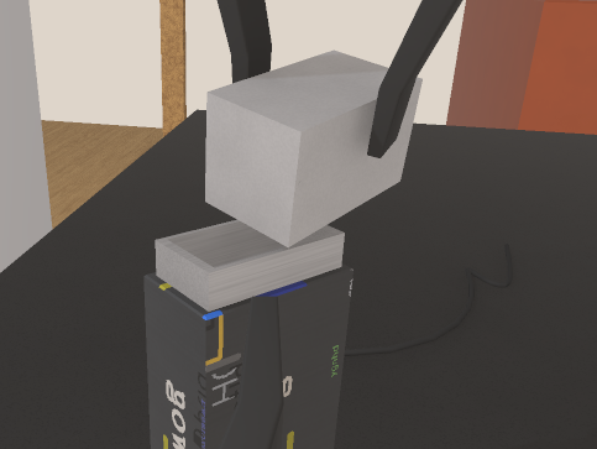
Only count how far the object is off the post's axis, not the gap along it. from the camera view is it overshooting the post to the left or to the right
to the right
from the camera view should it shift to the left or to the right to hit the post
to the left
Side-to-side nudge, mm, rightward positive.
-16.1 mm
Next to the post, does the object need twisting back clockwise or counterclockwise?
clockwise
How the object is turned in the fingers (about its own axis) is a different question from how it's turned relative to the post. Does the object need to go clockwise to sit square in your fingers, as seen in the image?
No
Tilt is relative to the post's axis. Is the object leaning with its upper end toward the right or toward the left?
Its upper end is leaning toward the right.
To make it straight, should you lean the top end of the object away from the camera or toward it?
away
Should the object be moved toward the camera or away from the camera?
toward the camera
